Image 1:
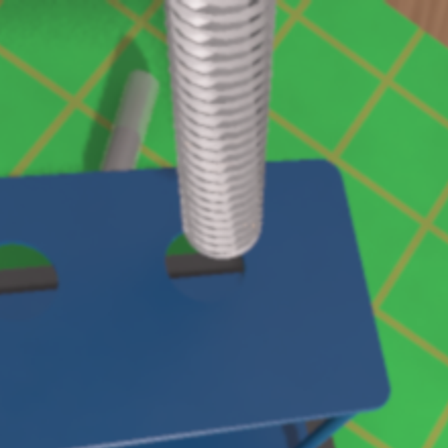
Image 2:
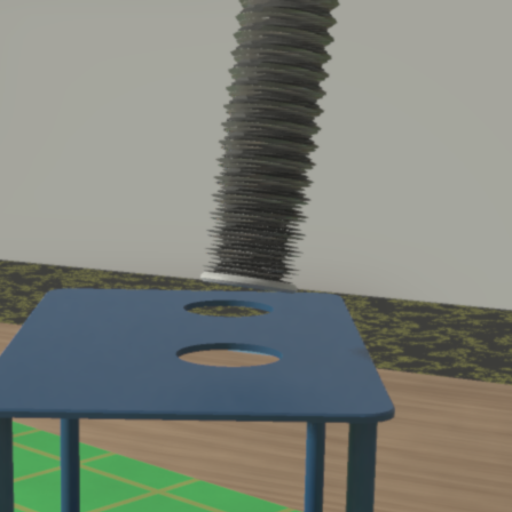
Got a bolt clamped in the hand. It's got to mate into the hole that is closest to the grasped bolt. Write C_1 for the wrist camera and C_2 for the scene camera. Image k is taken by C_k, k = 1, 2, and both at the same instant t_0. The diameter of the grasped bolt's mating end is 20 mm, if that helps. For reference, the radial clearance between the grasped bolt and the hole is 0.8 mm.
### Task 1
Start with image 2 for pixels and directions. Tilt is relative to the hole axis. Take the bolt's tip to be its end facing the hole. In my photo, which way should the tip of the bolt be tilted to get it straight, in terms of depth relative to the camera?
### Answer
Away from the camera

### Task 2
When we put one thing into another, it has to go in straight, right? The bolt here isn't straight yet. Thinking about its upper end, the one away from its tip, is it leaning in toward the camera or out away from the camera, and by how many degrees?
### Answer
Out away from the camera, 11 degrees.

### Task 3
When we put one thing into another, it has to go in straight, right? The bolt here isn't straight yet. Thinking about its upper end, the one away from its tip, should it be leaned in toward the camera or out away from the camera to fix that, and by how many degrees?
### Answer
In toward the camera, 11 degrees.

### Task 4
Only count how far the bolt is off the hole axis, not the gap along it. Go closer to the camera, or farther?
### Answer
Farther.

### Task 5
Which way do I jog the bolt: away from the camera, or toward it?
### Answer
away

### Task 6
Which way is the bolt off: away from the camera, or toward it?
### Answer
toward

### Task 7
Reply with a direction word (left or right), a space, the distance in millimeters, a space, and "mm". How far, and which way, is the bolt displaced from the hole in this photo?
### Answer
right 3.6 mm

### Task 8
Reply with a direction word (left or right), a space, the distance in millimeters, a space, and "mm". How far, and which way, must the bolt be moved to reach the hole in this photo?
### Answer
left 3.6 mm

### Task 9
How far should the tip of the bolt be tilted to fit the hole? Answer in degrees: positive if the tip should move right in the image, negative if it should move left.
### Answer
+7°
